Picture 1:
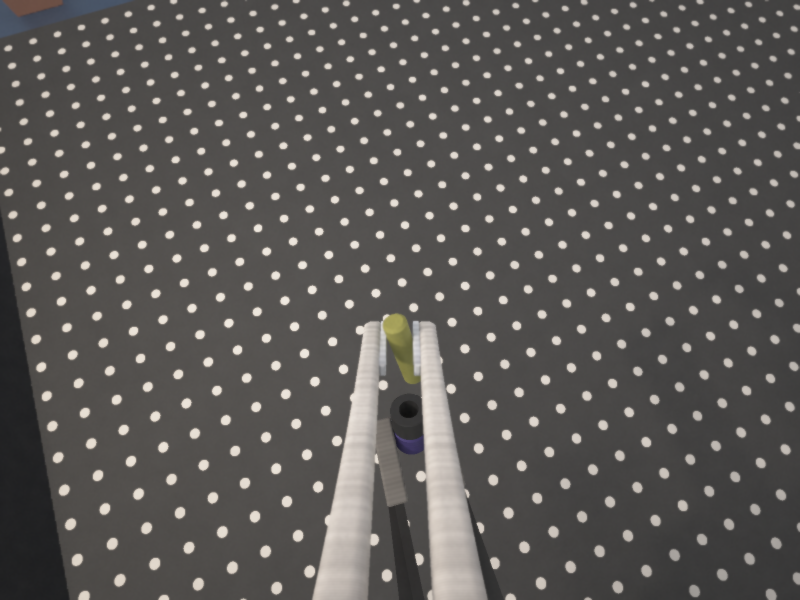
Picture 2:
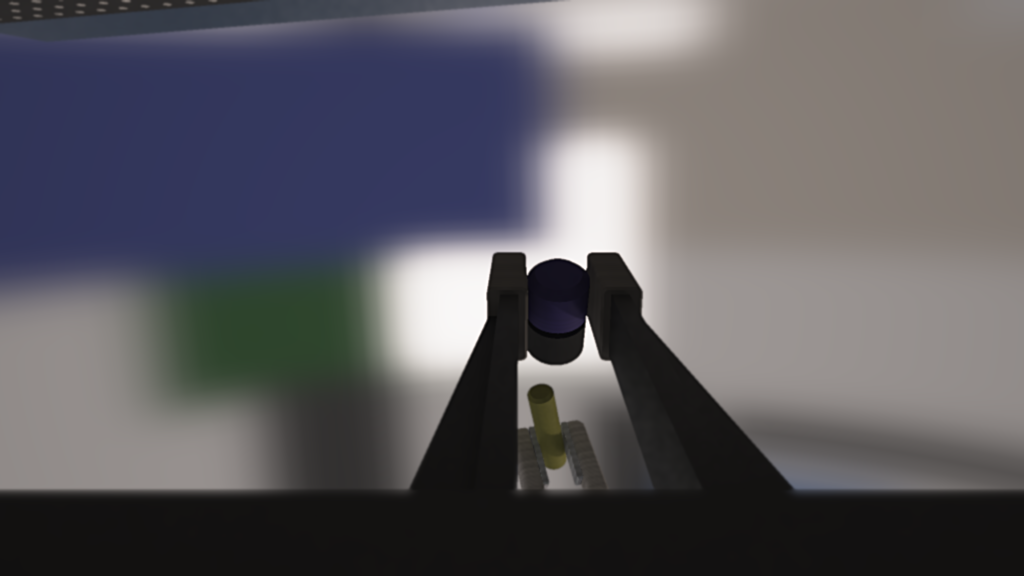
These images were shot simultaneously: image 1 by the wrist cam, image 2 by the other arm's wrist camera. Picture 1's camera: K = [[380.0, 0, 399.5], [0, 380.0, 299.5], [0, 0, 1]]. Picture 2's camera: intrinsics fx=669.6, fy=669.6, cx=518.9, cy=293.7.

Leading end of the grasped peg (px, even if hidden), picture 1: (414, 375)
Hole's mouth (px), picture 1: (408, 409)
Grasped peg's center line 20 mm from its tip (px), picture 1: (402, 343)
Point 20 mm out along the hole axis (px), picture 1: (405, 377)
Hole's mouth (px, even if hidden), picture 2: (554, 344)
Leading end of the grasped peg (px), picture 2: (539, 391)
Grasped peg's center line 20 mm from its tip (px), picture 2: (549, 437)
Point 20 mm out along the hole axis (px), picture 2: (552, 393)
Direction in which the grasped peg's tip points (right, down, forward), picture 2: [-0.16, -0.76, -0.63]
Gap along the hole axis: 19.5 mm
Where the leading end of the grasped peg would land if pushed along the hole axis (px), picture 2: (541, 343)
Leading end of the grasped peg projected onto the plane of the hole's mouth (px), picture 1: (416, 406)

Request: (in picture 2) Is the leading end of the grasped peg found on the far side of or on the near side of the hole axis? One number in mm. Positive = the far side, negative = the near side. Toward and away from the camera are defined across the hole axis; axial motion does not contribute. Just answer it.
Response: 0.1

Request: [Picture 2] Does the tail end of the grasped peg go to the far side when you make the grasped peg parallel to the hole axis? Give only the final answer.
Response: Yes

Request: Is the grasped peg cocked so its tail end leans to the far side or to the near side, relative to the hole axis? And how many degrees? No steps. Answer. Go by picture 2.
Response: Near side, 4 degrees

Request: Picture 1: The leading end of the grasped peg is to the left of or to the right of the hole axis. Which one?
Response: Right

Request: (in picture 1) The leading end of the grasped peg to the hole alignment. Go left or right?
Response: Left

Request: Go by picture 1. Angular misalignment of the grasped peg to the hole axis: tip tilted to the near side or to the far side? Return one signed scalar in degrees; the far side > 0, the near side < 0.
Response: 6

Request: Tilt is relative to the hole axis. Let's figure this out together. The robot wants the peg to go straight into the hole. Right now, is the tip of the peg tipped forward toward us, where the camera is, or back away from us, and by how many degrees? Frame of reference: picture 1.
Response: Back away from us, 6 degrees.
